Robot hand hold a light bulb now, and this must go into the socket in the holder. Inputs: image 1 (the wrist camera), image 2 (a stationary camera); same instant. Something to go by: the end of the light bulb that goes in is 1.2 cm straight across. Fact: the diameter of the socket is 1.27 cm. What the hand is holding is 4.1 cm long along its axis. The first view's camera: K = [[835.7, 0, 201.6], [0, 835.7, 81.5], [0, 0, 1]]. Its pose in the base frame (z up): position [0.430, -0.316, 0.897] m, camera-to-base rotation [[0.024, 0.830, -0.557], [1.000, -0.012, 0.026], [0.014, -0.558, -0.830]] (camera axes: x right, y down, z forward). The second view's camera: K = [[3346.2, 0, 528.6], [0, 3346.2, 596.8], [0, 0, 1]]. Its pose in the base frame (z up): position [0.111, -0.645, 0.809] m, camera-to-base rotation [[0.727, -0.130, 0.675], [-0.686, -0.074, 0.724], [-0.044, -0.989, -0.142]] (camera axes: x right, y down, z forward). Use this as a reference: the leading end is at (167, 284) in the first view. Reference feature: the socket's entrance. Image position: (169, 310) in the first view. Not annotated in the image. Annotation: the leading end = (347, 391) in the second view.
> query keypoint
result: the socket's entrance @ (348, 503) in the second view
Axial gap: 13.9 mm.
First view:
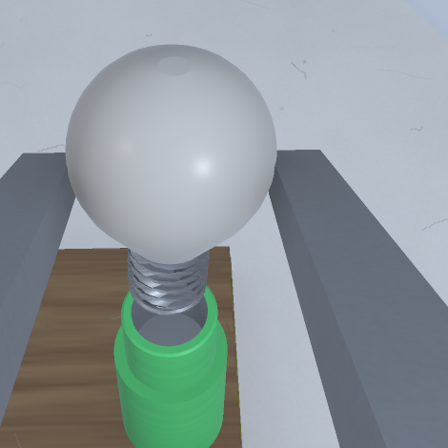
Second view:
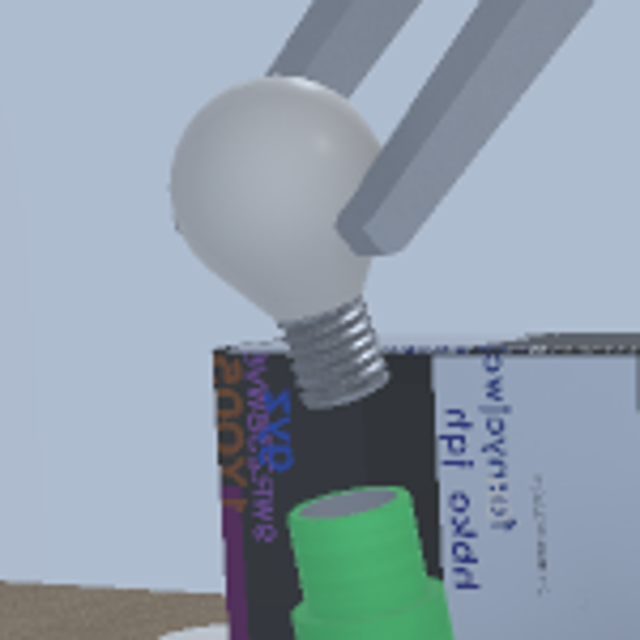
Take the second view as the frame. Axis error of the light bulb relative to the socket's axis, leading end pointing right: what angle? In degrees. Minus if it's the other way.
7
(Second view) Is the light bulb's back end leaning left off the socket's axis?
yes
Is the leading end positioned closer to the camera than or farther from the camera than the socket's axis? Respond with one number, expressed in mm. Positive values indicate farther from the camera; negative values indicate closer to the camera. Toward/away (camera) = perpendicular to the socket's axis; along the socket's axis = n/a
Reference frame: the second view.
2
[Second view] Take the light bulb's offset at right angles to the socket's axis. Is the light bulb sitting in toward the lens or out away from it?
out
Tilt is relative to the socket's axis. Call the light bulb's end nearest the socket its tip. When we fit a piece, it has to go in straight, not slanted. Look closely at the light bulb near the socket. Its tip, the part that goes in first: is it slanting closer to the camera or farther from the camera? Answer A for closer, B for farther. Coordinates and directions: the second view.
B
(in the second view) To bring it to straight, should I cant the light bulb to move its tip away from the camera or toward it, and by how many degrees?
Tip toward the camera, 3°
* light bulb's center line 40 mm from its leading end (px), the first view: (173, 74)
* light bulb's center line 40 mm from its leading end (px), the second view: (248, 92)
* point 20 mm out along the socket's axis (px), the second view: (317, 352)
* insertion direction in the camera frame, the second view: [0.18, 0.95, 0.27]
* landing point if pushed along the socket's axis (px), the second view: (368, 495)
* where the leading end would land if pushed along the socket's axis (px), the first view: (169, 329)
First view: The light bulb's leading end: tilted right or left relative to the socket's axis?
left
